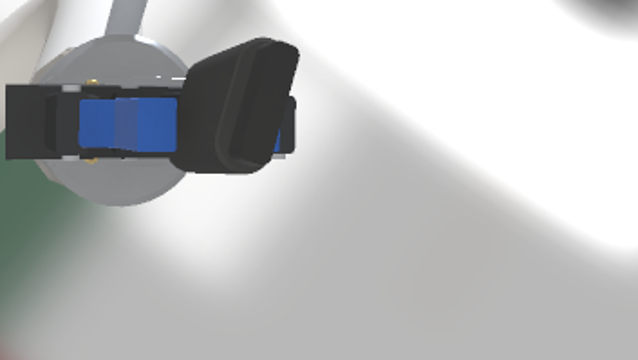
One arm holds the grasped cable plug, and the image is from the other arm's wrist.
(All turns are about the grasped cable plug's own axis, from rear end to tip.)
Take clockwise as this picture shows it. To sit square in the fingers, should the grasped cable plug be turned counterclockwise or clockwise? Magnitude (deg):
counterclockwise, 17°

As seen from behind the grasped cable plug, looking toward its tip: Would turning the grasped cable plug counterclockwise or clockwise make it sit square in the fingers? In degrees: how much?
clockwise, 17°
